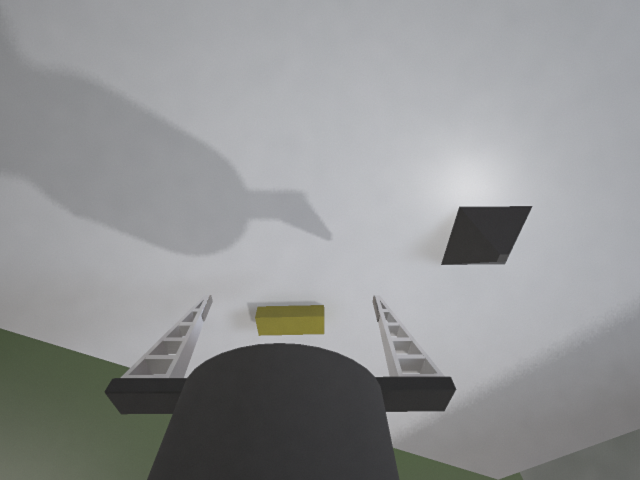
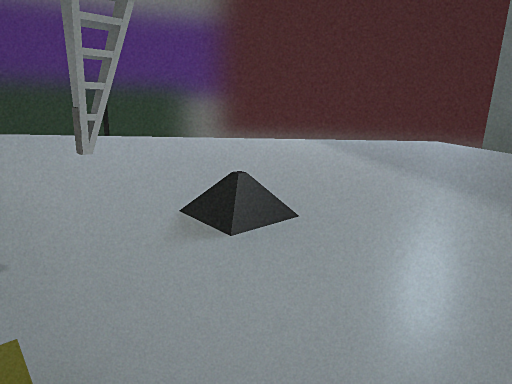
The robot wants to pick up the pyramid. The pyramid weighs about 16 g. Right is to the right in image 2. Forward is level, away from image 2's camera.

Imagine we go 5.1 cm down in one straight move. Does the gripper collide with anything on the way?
Yes.
